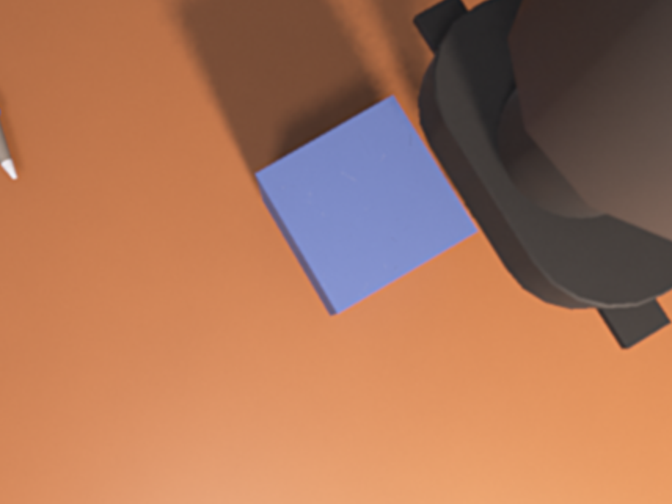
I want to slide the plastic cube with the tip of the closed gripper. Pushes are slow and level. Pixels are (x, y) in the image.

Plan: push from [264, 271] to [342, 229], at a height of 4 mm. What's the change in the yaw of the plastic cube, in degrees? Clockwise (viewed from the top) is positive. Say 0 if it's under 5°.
0
